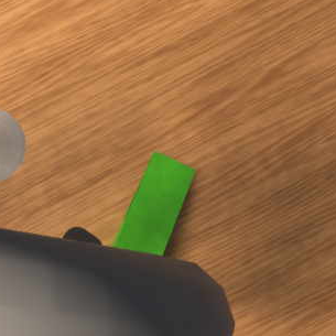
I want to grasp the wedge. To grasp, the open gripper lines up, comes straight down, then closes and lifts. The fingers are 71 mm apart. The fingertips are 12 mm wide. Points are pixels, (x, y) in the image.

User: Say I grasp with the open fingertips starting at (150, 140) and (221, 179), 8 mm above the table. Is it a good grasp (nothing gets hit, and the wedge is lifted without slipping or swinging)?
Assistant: No
